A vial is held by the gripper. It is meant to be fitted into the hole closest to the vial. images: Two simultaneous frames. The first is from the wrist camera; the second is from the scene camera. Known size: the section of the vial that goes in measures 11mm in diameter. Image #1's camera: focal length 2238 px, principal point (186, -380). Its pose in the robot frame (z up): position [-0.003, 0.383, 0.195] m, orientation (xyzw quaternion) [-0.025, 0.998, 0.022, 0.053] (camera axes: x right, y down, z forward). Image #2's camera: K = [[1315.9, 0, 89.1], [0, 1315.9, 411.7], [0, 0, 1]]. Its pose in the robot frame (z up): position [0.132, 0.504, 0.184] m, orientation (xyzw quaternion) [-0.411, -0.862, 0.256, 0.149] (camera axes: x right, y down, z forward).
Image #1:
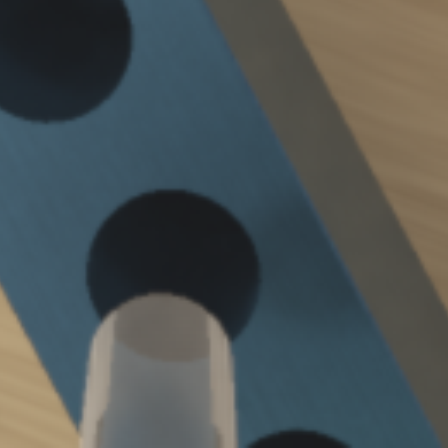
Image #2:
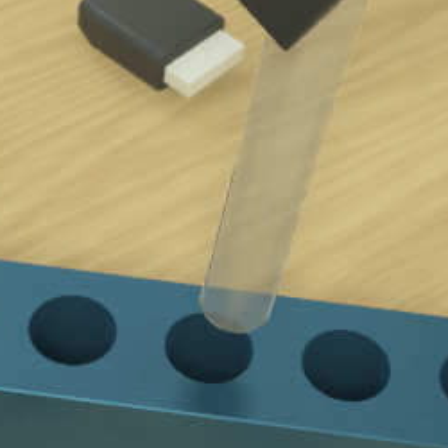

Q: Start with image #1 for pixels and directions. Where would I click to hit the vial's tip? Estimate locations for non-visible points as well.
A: (160, 360)

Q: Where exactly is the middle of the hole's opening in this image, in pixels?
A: (173, 275)

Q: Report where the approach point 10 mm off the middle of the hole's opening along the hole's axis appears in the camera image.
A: (158, 318)

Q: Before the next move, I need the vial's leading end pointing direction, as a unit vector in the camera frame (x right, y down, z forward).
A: [0.00, -0.04, 1.00]

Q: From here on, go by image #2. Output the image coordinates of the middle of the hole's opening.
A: (208, 347)

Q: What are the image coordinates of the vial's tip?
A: (233, 309)

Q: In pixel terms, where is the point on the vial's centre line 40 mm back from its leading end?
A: (293, 97)

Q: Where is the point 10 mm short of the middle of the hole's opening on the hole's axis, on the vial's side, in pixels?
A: (216, 308)

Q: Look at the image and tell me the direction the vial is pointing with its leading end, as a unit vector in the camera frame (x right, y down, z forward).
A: [-0.11, 0.63, 0.77]

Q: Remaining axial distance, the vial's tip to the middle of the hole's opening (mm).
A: 12 mm

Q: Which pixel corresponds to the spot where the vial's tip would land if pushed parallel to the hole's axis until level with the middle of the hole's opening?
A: (224, 354)

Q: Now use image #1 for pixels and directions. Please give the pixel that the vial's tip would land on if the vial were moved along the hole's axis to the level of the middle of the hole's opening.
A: (177, 308)

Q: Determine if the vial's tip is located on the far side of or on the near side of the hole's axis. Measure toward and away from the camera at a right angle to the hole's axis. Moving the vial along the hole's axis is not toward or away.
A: Far side

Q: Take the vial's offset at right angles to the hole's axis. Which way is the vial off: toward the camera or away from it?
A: Away from the camera, 2 mm.

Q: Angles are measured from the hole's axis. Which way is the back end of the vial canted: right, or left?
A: It's canted right.

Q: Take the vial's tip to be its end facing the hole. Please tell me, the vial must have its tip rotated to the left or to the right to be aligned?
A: To the right.

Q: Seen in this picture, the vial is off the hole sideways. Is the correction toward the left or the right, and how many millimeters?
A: Toward the left, 1 mm

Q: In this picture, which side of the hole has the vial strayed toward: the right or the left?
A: It has strayed toward the right.
